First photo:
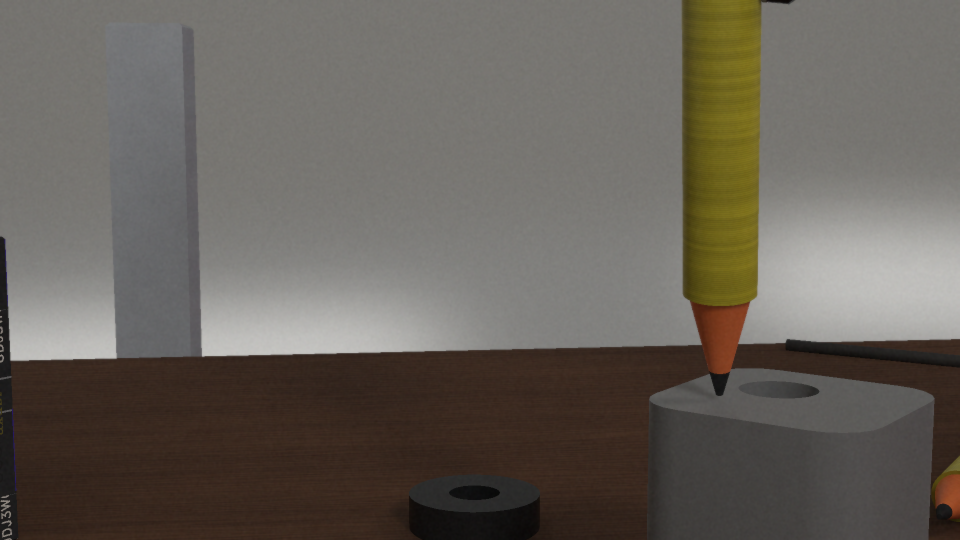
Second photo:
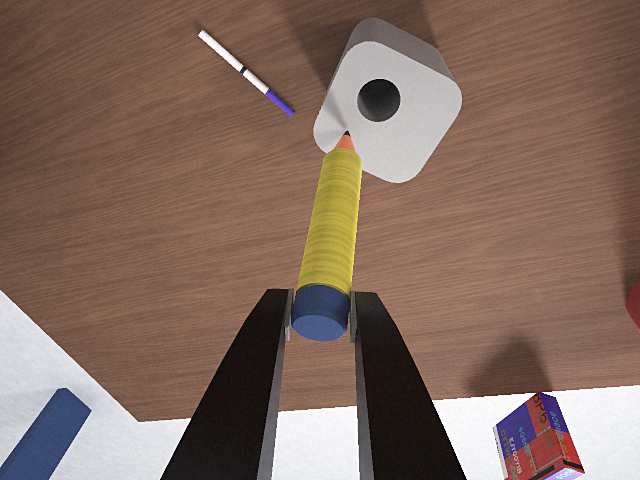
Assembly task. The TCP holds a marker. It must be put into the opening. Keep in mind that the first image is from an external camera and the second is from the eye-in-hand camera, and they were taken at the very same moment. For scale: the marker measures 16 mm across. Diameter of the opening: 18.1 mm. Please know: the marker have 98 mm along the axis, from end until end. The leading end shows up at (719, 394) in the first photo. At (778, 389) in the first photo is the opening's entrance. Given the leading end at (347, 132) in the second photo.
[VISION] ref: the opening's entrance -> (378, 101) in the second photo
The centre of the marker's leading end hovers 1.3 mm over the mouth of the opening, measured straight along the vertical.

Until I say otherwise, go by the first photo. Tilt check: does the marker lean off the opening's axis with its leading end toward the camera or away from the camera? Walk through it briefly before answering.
If it were straight, the marker would be seen about 77° from end-on
It's seen about 66° from end-on
Its back end leans 77 - 66 = 11° toward the camera, so its leading end points away from the camera
So: away
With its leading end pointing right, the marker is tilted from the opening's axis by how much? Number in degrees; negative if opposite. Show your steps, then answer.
Leading end at (719, 394)
50 mm back along its center line: (720, 175)
If it were straight, that would be at (724, 167)
The difference has a component of 3.0 px left
At about 4.76 px/mm, that's 3.0 / 4.76 = 0.6 mm
Its back end leans asin(0.6 / 50) = 1° that way, so its leading end points right
So: +1
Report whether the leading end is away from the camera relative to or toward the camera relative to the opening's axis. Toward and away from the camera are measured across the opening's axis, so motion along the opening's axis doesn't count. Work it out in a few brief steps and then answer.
The first photo: leading end at (719, 394), opening at (778, 389)
The second photo: leading end at (347, 132), opening at (378, 101)
Let g be the gap along the axis, d the offset away from the first photo's camera, and s the offset to the right in the first photo
s ≈ -13.0 mm
In the first photo it looks -1.7 mm out along the axis: 0.98 g + 0.21 d = -1.7
In the second photo it looks 12.7 mm out along the axis: 0.3 g - 0.95 d + 0.03 s = 12.7
Solving: g = 1.1 mm, d = -13.4 mm
So: toward
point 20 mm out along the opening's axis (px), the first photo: (781, 302)
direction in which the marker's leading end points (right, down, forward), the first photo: [0.05, 0.95, 0.32]
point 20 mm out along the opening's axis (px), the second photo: (378, 117)
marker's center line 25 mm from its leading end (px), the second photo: (342, 166)
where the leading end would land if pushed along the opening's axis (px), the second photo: (347, 131)
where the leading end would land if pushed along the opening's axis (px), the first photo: (719, 400)
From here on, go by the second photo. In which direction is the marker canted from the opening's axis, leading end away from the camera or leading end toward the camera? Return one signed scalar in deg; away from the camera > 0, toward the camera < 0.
-11
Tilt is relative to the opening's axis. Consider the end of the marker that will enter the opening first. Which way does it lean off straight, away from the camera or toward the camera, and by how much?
Toward the camera, 11°
